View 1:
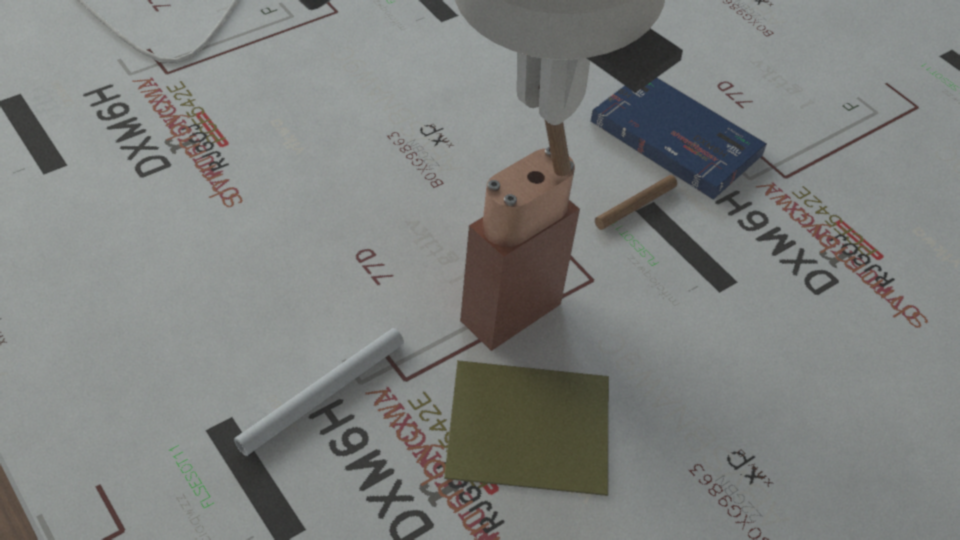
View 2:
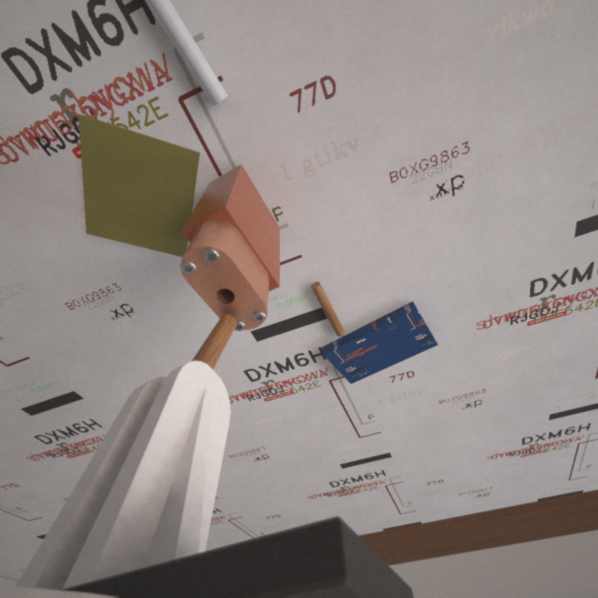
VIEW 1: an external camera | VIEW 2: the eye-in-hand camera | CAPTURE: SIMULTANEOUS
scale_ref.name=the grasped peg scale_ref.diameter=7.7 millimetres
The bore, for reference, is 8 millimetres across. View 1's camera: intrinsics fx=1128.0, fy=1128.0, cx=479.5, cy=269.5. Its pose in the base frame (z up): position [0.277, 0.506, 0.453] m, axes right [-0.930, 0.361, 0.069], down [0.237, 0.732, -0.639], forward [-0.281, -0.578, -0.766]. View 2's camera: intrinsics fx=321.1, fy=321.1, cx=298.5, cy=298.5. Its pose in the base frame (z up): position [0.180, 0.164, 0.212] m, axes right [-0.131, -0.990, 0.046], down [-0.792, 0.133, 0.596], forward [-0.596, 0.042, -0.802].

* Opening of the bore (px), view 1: (536, 177)
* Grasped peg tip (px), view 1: (562, 169)
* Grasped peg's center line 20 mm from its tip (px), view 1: (557, 141)
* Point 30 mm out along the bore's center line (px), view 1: (543, 126)
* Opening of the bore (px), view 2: (225, 296)
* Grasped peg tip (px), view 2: (227, 322)
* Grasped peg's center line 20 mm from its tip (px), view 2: (214, 345)
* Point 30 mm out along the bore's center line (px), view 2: (213, 348)
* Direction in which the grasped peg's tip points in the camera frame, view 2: [0.05, -0.37, 0.93]
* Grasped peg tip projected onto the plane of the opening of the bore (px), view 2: (228, 317)
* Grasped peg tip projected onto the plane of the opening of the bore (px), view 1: (561, 174)
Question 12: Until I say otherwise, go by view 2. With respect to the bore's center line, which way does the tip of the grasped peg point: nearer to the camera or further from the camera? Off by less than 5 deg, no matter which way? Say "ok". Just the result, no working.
Further
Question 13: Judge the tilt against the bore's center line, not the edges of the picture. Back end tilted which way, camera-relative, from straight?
Toward the camera.
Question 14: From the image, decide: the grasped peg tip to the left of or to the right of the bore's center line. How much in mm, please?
3.3 mm right
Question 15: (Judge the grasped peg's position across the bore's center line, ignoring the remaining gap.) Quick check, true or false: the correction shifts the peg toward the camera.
True
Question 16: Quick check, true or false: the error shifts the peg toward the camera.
False
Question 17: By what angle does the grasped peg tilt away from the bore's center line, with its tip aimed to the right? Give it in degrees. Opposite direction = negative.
10
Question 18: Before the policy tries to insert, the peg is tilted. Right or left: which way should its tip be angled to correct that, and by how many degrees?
Left, 10 degrees
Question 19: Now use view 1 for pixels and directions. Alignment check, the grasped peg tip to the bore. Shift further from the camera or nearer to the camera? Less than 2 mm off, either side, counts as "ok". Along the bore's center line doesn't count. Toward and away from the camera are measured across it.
Nearer
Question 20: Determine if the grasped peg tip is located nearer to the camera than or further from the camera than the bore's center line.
Further
